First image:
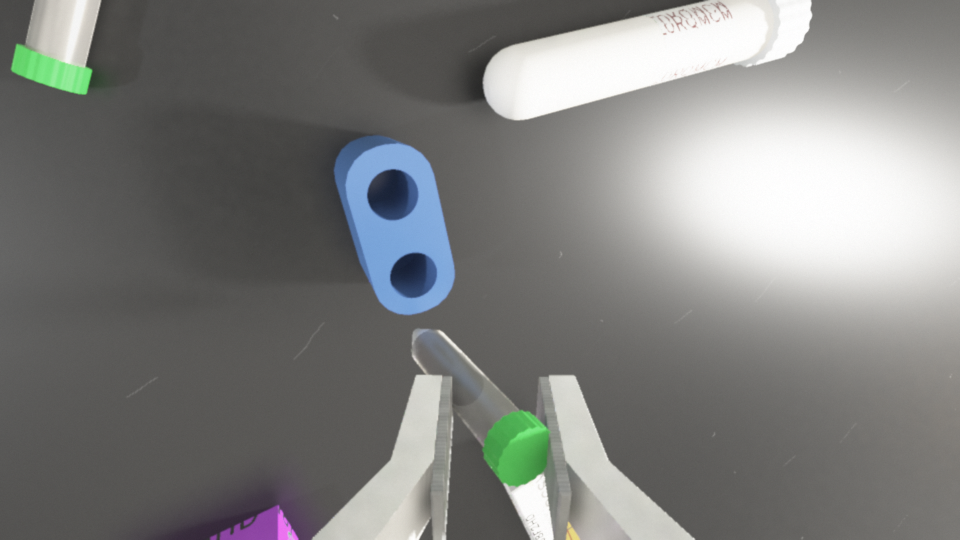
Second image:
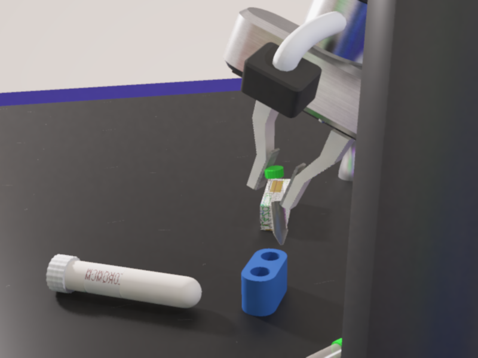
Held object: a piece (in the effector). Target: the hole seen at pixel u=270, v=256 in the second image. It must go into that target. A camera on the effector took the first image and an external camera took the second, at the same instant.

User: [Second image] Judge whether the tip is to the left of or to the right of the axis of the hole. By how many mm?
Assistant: 8.6 mm right
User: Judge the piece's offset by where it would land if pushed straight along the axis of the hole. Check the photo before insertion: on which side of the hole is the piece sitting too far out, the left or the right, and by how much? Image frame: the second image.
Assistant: The right, 8.6 mm
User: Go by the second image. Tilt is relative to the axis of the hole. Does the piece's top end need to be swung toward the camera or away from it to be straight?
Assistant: The top end needs to be swung toward the camera.
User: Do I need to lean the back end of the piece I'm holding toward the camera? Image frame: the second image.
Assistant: Yes.
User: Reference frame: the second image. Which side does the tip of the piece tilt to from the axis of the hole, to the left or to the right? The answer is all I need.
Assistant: right
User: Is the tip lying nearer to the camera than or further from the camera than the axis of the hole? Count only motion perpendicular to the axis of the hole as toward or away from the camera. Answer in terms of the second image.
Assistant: further
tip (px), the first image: (417, 332)
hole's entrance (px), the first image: (413, 275)
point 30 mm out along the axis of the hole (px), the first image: (444, 315)
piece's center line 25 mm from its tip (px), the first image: (451, 371)
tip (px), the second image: (281, 244)
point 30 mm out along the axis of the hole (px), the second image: (270, 219)
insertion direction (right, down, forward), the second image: [0.02, 0.93, 0.35]
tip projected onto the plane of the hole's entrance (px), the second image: (281, 246)
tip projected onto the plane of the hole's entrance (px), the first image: (415, 329)
